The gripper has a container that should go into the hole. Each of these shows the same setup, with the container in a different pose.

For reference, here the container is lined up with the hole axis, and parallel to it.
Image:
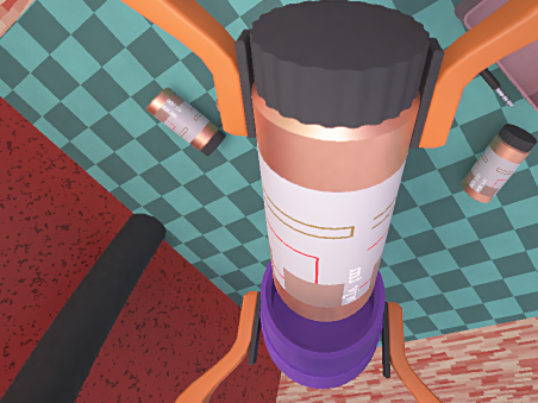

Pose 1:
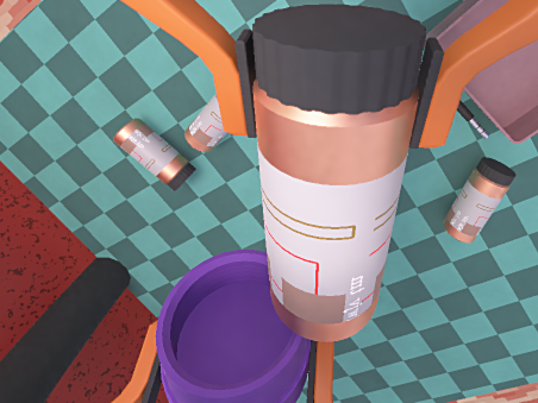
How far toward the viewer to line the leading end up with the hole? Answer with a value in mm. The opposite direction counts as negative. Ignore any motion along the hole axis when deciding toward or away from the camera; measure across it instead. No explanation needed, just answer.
4

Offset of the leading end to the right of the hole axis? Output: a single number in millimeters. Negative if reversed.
31

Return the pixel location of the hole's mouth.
[234, 309]

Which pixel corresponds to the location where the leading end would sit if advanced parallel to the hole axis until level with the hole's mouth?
[323, 289]

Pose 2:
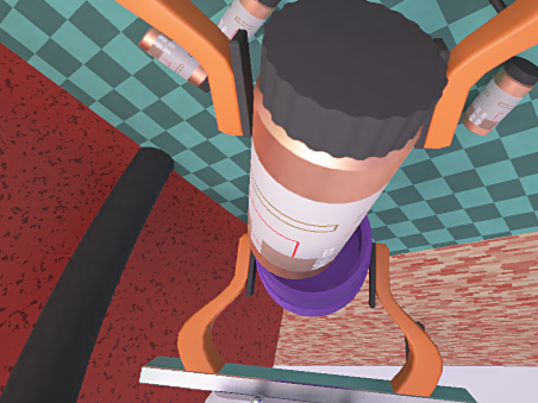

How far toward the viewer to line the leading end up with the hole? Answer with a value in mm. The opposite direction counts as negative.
0

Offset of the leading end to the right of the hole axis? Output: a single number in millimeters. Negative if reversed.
-7

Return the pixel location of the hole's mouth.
[312, 232]

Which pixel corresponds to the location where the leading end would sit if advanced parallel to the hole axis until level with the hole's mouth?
[295, 234]

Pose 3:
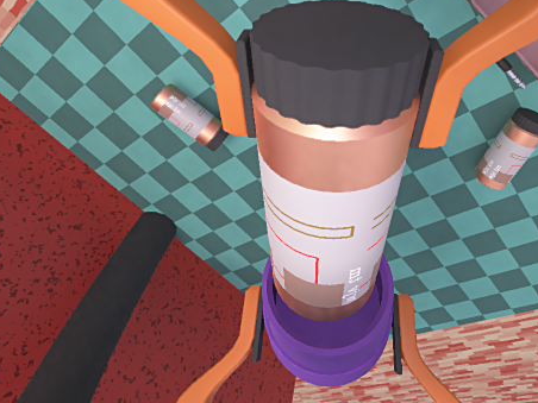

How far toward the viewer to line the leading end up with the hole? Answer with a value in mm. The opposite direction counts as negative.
2

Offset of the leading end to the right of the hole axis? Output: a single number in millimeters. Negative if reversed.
-1

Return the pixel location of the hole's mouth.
[327, 278]

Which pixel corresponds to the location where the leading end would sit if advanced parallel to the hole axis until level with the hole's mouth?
[324, 273]

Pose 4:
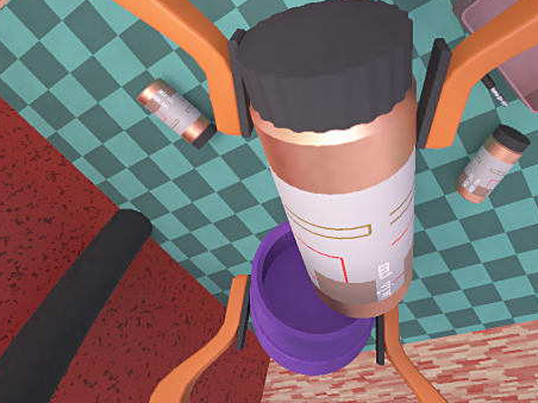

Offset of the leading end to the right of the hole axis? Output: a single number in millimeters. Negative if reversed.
16

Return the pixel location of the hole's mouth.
[316, 267]

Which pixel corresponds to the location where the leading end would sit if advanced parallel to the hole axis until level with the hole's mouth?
[358, 270]

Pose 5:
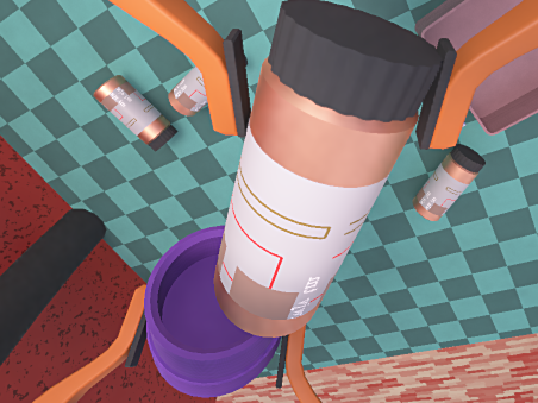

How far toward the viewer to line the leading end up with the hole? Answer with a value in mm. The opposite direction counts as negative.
-5

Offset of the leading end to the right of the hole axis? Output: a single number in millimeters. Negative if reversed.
17

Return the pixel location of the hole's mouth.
[218, 281]

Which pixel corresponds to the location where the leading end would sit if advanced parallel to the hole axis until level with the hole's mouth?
[267, 290]

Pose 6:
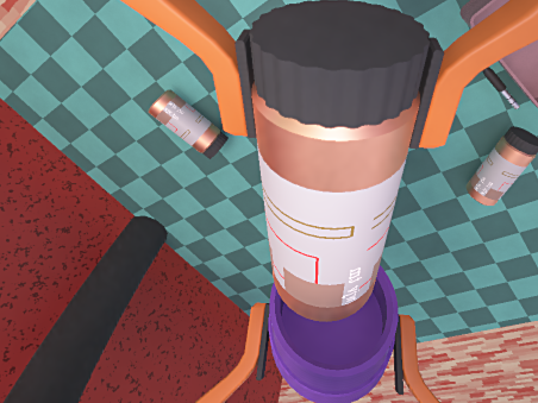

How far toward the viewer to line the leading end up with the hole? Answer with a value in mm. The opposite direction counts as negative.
4

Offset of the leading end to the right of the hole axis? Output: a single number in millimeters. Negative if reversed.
-5

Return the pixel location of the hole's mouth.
[333, 299]

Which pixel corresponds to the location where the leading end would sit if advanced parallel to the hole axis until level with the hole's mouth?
[322, 286]

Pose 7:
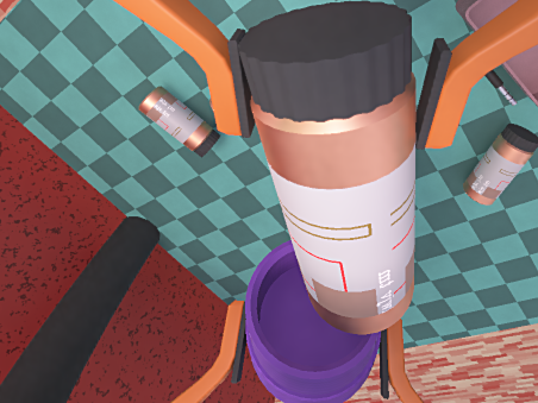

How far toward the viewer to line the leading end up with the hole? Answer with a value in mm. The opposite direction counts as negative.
6

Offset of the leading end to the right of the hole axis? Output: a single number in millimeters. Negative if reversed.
15

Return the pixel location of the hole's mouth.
[314, 295]

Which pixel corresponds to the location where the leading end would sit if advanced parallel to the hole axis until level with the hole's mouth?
[358, 286]
